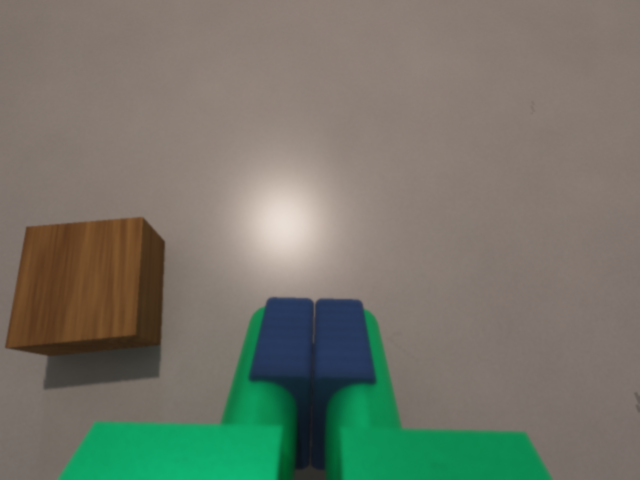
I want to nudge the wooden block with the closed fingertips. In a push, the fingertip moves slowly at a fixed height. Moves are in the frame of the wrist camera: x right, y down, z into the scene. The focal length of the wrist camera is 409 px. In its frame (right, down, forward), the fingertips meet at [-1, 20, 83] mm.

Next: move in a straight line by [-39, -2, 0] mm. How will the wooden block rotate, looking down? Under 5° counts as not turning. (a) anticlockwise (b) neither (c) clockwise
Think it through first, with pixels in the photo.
The push goes from [313, 339] to [120, 330].
In the photo, it goes mostly left.
The center of mass is at [95, 287].
The push's line passes below the center of mass.
Pushing left, below the center of mass, turns it clockwise.
Answer: c

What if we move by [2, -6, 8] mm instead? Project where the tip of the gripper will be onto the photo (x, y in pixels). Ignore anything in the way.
[325, 303]

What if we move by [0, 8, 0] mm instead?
[313, 378]
